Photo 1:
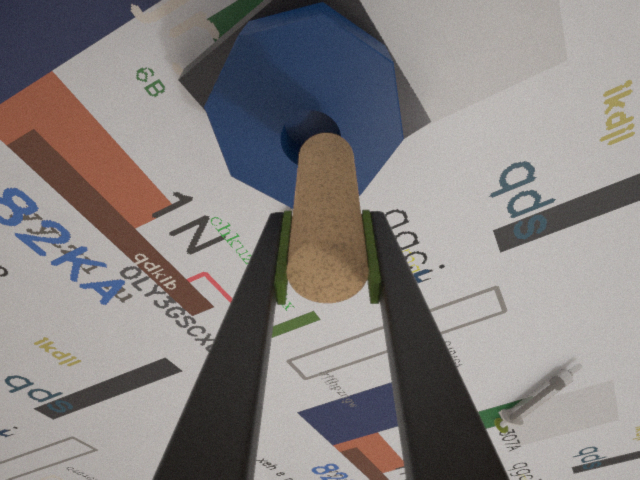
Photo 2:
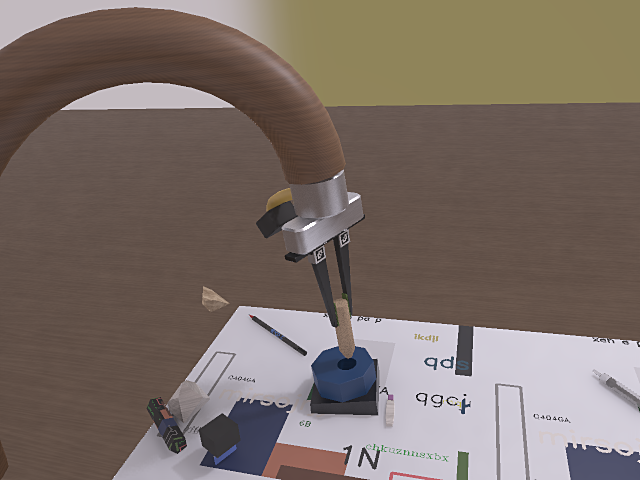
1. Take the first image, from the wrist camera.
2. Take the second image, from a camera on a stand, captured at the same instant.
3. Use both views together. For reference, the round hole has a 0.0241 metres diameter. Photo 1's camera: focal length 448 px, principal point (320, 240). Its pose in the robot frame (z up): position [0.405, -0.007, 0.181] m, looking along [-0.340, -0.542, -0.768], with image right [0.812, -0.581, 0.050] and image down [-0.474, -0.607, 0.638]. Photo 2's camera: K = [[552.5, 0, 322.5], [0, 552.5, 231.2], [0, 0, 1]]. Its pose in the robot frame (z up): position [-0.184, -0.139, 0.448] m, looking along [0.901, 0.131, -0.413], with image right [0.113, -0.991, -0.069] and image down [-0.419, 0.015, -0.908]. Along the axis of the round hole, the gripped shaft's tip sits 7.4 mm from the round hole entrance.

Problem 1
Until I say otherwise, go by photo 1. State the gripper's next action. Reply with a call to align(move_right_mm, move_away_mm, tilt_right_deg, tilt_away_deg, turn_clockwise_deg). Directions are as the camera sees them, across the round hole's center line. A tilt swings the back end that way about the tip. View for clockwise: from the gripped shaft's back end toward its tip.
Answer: align(-6.0, 1.0, 0, 0, 0)
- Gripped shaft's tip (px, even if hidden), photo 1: (326, 145)
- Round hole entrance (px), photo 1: (310, 140)
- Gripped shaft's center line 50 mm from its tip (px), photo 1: (326, 215)
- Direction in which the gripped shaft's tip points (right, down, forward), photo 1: [0.01, -0.58, 0.82]
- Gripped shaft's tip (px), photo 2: (348, 356)
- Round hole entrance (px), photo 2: (346, 363)
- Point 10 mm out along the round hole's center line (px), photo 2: (345, 357)
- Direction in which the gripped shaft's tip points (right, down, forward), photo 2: [0.17, 0.90, 0.40]
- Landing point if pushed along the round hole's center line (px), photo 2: (349, 360)
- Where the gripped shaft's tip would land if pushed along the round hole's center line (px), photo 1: (326, 138)

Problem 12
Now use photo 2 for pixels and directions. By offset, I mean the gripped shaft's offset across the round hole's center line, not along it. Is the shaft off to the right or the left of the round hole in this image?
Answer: The right

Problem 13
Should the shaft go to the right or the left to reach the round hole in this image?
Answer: The left
